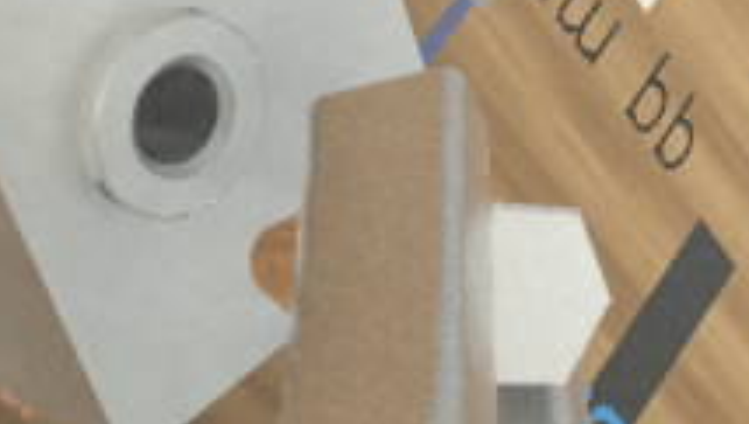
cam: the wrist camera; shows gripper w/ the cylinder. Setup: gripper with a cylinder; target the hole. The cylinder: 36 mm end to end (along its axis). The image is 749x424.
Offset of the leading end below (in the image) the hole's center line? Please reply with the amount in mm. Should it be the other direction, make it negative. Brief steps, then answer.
Leading end at [282, 260], hole at [184, 117]
Gap along the axis ≈ 19.4 mm
Pushed straight in, it lands at [151, 202]
Its miss has a component of 90.8 px down in the image
Scale that way ≈ 10.9 px/mm
Offset = 90.8 / 10.9 = 8.3 mm
So: 8.3
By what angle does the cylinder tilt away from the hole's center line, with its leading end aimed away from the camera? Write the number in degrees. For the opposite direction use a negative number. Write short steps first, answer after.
If it were straight, the cylinder would be seen about 43° from end-on
It's seen about 30° from end-on
Its back end leans 43 - 30 = 13° closer to the camera, so its leading end points farther from the camera
So: 13
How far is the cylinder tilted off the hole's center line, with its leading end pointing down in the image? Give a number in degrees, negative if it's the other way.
8
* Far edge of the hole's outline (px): [221, 133]
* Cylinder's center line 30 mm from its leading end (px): [483, 287]
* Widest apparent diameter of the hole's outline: 104 px
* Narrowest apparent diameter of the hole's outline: 81 px
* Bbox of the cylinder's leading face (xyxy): [249, 222, 315, 297]
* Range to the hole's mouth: 19.6 cm
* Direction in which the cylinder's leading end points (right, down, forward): [-0.54, -0.01, 0.84]
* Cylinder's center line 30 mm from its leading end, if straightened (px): [530, 369]
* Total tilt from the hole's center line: 16 degrees
